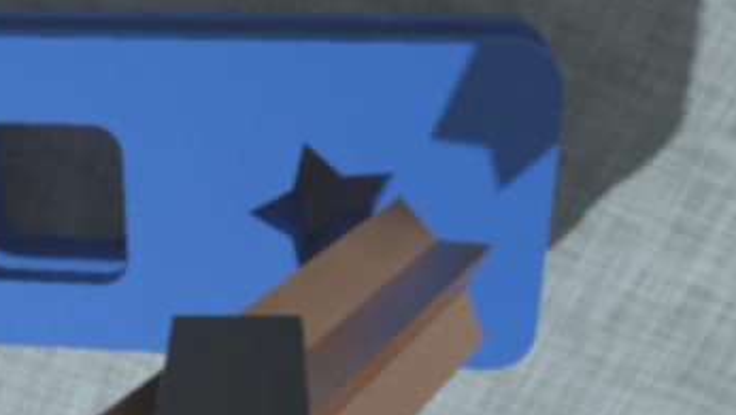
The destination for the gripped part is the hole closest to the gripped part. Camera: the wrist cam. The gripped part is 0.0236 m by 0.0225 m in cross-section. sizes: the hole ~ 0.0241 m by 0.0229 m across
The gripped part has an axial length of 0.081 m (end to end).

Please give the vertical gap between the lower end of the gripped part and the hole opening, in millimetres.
17.8

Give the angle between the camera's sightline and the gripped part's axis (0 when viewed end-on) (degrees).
31

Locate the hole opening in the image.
[327, 215]

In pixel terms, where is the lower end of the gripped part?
[423, 276]

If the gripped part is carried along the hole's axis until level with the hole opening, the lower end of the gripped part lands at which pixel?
[421, 229]

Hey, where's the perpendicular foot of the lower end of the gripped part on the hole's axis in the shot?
[321, 260]

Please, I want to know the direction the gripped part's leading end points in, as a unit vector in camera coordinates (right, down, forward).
[0.54, -0.37, 0.76]

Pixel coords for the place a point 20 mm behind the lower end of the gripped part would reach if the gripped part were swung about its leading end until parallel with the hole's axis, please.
[427, 340]

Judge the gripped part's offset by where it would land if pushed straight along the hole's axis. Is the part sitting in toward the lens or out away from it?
out
